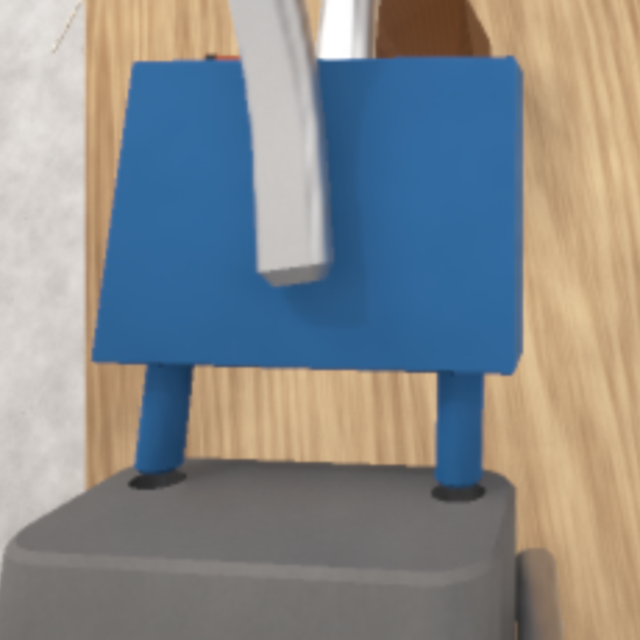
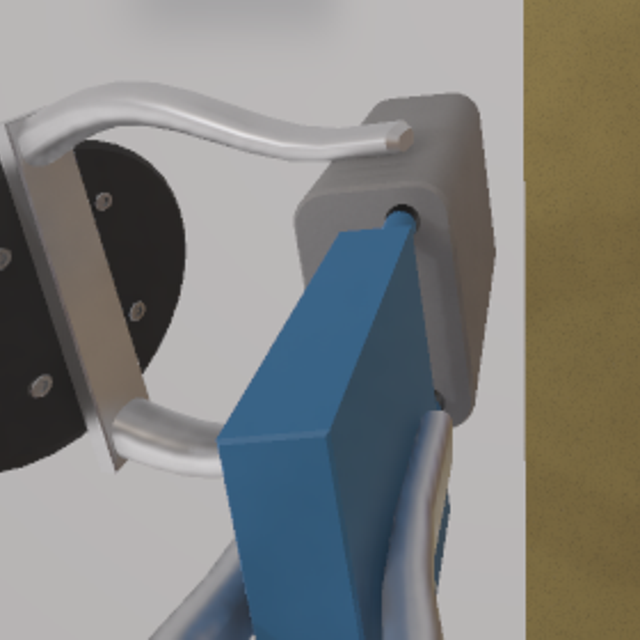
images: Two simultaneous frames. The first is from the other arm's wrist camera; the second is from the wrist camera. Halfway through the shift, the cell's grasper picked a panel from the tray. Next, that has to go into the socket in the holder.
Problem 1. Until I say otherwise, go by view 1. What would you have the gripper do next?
It's lined up and straight, so guide it straight in.
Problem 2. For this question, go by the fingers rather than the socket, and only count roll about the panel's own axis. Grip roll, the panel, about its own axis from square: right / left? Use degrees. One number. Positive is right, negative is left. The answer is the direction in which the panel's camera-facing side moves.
5
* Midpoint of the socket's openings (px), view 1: [304, 485]
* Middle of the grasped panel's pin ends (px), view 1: [305, 474]
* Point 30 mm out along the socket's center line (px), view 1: [321, 240]
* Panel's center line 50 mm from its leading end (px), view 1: [332, 88]
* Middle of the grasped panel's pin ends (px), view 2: [414, 318]
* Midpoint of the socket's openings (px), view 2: [415, 314]
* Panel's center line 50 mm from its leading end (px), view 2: [321, 619]
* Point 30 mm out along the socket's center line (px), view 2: [373, 451]
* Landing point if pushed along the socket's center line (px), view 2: [415, 314]
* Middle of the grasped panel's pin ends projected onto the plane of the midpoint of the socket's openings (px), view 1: [304, 485]
